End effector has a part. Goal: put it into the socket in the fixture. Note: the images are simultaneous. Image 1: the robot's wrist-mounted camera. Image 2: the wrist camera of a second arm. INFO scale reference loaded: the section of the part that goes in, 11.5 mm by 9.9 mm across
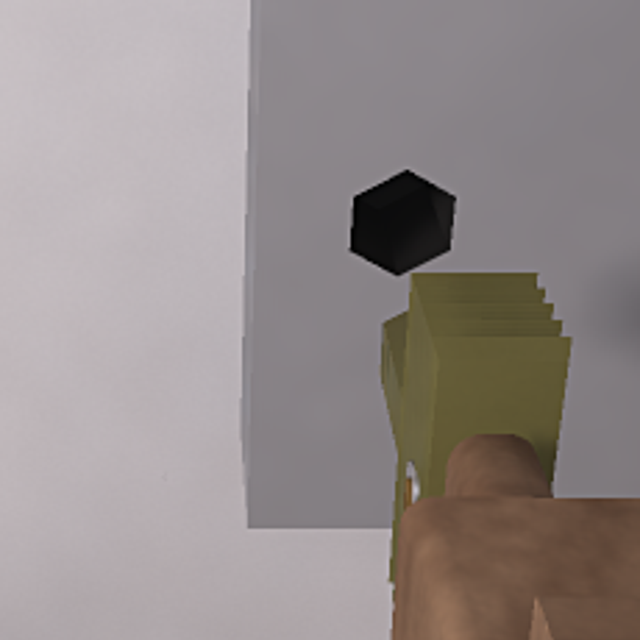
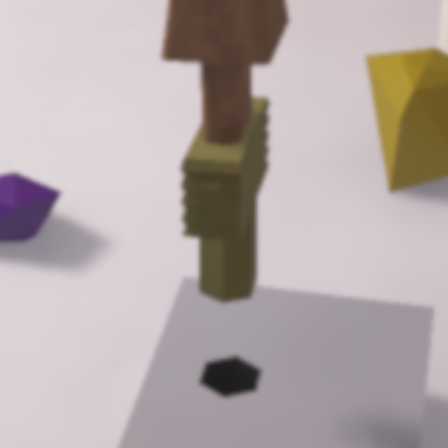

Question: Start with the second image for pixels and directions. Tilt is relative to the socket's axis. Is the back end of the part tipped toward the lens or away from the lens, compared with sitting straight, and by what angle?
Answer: Away from the lens, 5°
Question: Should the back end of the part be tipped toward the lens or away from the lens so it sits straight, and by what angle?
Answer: Toward the lens, 5°
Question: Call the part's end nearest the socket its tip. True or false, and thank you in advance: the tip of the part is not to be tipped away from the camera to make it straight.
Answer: False
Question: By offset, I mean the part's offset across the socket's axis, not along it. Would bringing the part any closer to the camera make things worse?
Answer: Yes
